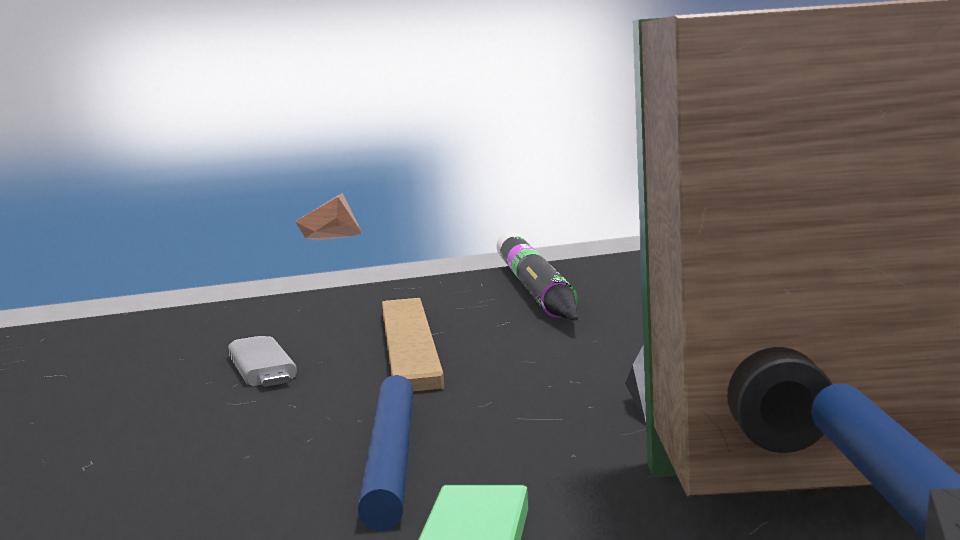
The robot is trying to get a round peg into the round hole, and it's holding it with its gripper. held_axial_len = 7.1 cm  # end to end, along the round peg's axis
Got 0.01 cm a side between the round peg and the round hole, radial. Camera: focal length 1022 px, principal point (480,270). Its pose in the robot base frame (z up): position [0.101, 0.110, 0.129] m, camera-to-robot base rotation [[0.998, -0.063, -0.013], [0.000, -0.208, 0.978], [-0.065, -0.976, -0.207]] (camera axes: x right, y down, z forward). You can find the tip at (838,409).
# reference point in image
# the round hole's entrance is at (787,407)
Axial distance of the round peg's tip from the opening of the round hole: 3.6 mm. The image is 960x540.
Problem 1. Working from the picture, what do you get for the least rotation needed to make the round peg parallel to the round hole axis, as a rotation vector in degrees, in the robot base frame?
[1, 0, 0]
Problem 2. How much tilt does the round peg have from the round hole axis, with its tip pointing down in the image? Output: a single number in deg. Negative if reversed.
1
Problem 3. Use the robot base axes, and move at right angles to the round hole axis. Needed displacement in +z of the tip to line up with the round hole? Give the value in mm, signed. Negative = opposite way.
0
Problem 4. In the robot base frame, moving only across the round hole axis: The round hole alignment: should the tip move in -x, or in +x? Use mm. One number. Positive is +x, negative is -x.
-7
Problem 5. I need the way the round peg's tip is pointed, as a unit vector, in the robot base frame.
[0.00, 1.00, -0.02]
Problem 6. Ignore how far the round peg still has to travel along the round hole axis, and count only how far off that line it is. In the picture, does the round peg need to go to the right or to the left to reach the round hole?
It needs to go to the left.
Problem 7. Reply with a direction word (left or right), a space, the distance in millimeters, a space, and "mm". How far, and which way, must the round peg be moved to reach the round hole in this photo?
left 7 mm
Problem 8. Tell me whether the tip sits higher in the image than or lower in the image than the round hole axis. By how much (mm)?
higher, 1 mm
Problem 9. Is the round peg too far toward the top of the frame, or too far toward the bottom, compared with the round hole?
Too far toward the top
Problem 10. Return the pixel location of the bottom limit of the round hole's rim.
(785,433)
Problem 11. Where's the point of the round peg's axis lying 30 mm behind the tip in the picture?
(918,484)
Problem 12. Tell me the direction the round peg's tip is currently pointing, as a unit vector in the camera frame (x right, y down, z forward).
[0.00, -0.19, 0.98]
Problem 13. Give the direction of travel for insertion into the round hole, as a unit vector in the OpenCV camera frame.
[0.00, -0.21, 0.98]
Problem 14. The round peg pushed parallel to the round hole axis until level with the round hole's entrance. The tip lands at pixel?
(831,402)
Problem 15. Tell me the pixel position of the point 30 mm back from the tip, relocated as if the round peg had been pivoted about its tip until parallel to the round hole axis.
(918,489)
